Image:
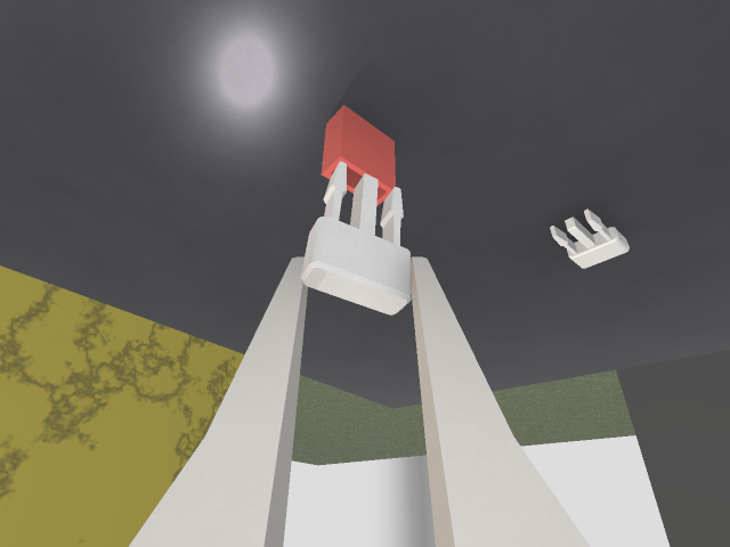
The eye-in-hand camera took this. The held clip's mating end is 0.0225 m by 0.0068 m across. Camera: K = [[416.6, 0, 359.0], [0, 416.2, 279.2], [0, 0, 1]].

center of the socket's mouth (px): [359, 183]
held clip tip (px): [366, 183]
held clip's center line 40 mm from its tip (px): [356, 290]
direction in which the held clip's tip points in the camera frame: [0.07, -0.78, 0.62]
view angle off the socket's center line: 46°
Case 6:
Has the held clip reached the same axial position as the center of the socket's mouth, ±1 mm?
no
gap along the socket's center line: 26.5 mm
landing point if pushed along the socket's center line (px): [367, 124]
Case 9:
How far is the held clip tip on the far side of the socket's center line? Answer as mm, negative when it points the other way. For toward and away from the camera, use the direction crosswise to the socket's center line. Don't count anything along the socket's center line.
-27.0
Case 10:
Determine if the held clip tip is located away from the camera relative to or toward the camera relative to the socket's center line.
toward
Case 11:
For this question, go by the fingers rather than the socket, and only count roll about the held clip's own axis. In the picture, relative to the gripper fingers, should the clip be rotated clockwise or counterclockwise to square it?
It should be rotated counterclockwise.
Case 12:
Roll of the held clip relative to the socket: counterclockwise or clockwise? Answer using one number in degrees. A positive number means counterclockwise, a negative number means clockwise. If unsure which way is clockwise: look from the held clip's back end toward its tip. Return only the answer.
13
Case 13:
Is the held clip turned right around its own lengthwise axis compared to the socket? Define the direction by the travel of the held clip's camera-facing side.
no
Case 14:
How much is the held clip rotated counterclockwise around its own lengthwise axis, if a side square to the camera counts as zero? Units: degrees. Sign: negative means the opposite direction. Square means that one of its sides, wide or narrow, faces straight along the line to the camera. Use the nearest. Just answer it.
-24
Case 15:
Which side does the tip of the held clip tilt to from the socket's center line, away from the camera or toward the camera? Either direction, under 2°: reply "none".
away
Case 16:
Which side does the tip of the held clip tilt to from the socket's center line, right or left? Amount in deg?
right, 3°
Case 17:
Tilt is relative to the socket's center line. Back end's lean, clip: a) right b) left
b
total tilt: 8°
